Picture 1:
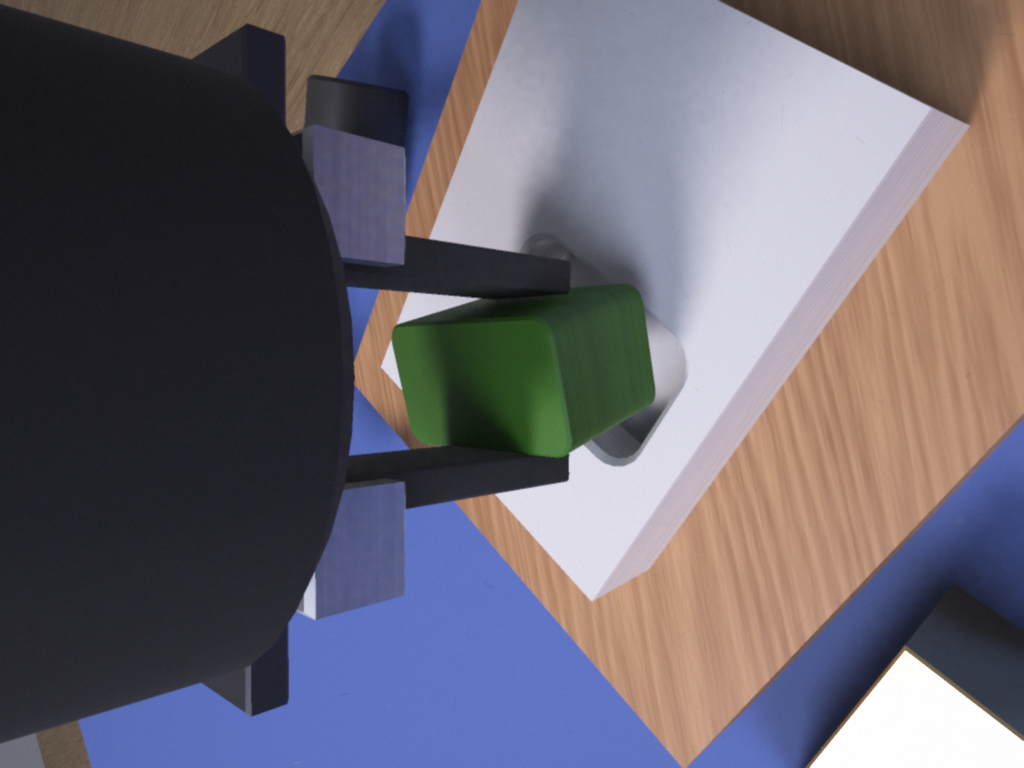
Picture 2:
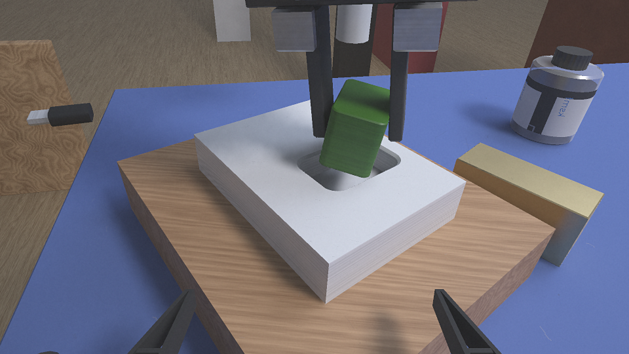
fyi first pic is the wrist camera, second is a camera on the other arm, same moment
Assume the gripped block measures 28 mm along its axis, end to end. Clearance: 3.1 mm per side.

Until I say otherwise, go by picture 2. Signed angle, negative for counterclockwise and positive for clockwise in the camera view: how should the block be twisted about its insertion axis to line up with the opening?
37°
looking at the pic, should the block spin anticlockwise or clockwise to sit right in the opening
clockwise
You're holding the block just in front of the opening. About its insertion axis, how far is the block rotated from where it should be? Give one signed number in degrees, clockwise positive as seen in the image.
-37°
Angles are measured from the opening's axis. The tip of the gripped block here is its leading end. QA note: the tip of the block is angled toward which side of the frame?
Left
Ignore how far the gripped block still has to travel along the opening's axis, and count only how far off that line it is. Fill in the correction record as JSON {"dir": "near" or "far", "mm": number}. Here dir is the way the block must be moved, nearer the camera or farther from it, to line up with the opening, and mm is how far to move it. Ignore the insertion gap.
{"dir": "near", "mm": 1.1}
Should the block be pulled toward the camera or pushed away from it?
pulled
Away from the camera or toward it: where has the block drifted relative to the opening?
Away from it
